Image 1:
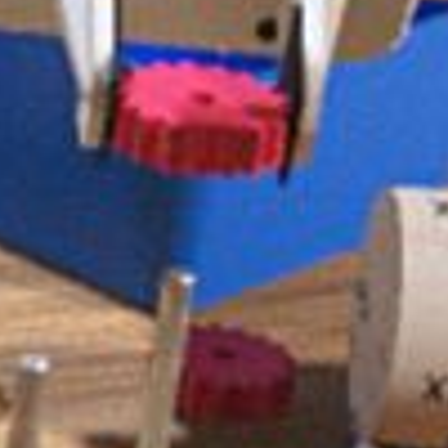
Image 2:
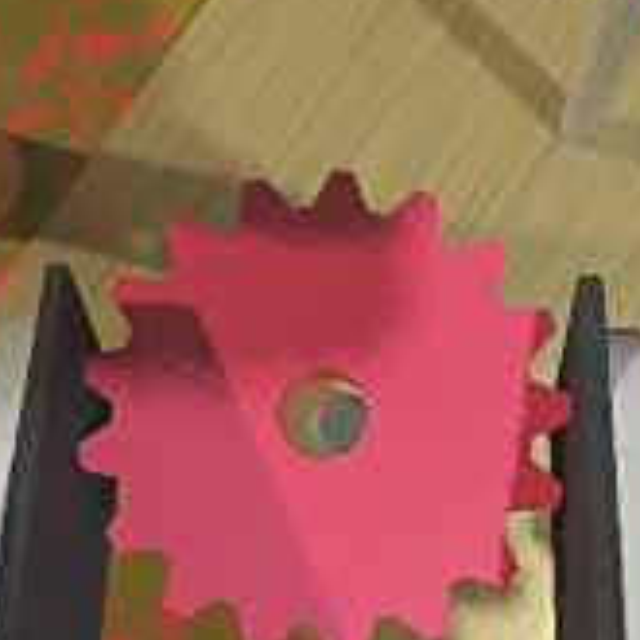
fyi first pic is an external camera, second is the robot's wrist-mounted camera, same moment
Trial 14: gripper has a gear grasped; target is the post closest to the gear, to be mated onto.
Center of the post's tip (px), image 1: [179, 273]
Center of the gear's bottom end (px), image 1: [195, 143]
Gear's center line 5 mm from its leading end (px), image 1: [199, 116]
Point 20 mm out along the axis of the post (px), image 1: [195, 169]
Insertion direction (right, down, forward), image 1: [-0.11, 0.86, 0.49]
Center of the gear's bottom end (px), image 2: [330, 421]
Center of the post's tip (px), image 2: [343, 423]
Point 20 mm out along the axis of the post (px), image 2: [326, 410]
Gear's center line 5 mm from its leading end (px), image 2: [325, 417]
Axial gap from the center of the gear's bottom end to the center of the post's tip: 24.6 mm
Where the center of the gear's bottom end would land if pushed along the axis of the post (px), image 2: [349, 434]
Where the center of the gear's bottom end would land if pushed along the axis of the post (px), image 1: [176, 270]

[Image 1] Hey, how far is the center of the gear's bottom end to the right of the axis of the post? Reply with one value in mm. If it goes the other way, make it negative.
-0.7

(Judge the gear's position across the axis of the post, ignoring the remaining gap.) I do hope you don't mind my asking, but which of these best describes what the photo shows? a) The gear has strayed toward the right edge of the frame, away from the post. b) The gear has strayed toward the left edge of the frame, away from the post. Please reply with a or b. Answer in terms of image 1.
b

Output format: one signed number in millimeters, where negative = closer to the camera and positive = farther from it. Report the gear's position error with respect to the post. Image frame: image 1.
0.9

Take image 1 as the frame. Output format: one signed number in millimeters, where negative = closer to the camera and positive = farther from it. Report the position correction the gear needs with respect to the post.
-0.9
